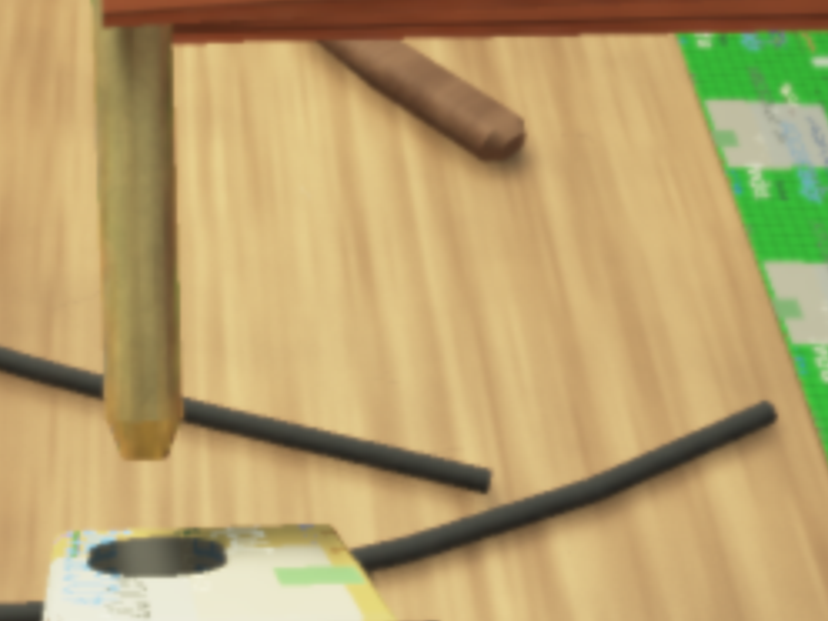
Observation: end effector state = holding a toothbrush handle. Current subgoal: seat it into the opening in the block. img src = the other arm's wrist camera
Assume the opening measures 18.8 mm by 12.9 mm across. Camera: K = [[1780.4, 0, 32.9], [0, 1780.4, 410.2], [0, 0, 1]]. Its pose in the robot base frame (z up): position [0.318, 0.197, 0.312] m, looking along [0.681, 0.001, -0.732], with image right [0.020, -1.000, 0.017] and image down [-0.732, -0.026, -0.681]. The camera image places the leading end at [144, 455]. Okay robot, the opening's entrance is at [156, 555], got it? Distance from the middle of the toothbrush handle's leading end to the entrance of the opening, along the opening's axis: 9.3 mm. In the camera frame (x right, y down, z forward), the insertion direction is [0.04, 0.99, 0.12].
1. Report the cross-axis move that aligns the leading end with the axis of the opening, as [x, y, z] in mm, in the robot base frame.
[-1.3, -0.7, 1.1]
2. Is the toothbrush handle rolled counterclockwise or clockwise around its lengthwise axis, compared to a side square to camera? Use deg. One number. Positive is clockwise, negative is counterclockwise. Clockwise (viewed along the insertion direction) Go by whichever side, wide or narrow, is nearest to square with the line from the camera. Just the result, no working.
-1
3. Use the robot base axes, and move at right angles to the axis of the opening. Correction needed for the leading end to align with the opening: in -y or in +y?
-y
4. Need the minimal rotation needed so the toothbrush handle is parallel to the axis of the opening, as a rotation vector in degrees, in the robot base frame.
[0, 0, 0]
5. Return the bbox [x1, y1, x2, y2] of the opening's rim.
[87, 536, 228, 577]
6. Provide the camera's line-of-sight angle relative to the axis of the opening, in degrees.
78
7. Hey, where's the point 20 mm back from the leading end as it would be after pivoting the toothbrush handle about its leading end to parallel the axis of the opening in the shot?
[137, 240]
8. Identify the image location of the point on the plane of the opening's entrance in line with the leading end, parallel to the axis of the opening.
[147, 552]
